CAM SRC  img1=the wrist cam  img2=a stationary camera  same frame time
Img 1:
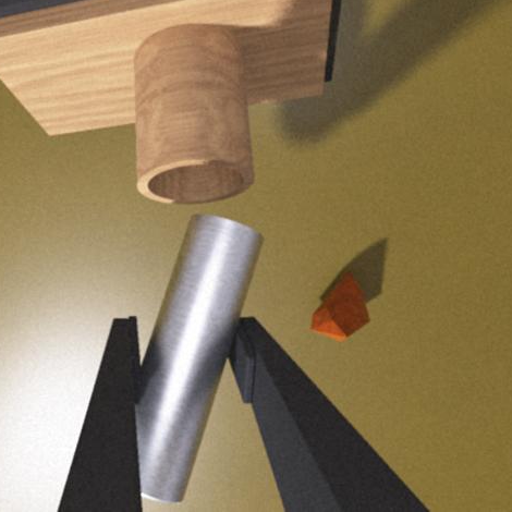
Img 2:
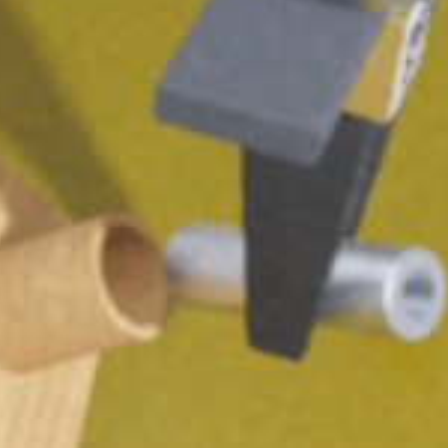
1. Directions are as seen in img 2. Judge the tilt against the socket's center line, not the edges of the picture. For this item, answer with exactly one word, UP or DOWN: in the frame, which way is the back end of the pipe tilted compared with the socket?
DOWN

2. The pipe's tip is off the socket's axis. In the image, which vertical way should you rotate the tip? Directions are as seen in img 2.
Down

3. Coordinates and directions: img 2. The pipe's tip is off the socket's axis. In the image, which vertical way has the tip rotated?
Up

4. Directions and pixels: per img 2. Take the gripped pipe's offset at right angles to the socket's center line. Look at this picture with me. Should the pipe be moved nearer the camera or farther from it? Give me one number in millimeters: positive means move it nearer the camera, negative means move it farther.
+8 mm

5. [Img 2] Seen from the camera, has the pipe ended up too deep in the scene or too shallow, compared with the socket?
Too deep

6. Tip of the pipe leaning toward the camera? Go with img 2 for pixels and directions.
No

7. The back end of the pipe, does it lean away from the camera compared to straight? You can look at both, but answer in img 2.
No

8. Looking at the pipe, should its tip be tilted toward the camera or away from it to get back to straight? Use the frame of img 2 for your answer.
toward

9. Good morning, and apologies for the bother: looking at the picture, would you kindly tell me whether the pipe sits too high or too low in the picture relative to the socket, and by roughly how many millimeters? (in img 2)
Too low, by 1 mm
